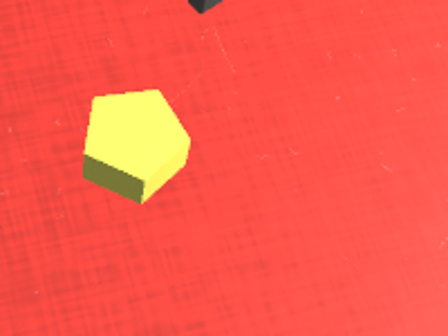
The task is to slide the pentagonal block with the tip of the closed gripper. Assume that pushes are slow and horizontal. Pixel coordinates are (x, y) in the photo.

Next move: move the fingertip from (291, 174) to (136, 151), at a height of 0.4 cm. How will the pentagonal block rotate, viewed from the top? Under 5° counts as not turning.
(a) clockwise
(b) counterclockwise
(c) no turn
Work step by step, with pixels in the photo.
In the photo, it goes mostly left.
The center of mass is at (132, 144). Projected to the push's height, it's at (131, 150).
The push's line passes through the center of mass.
Pushing left, through the center of mass, slides it with almost no turn.
Answer: c
